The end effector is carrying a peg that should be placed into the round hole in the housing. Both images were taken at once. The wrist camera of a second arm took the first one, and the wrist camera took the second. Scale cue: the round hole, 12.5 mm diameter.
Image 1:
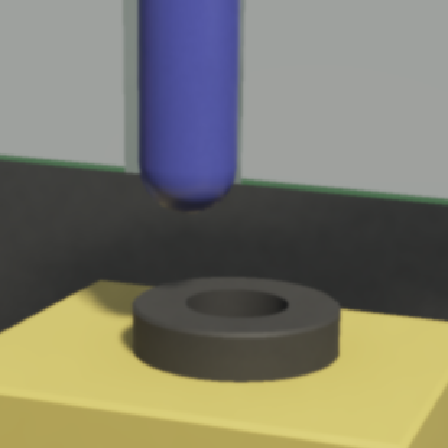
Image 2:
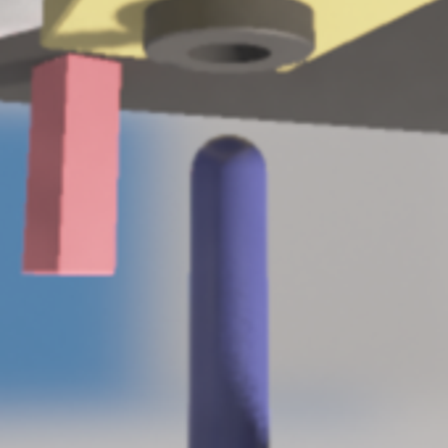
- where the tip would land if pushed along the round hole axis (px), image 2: [228, 63]
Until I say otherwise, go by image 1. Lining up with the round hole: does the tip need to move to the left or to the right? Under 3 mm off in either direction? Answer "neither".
right
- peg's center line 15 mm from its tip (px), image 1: [188, 81]
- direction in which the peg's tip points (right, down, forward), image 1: [-0.04, 0.94, 0.34]
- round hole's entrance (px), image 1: [237, 303]
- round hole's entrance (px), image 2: [229, 53]
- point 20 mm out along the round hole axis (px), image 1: [240, 136]
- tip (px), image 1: [187, 211]
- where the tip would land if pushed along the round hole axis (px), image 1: [186, 302]
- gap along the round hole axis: 11.1 mm
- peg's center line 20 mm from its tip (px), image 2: [228, 272]
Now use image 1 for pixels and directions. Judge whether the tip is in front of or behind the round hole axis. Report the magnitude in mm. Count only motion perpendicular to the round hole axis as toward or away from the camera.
0.0 mm
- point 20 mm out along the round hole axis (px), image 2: [229, 191]
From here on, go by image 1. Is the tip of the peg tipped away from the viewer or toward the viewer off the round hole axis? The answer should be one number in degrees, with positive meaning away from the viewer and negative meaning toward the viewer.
0.0
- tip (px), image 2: [228, 135]
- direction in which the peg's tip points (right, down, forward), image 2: [0.00, -0.97, 0.23]
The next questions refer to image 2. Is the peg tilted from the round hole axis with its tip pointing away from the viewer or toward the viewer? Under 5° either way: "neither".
neither
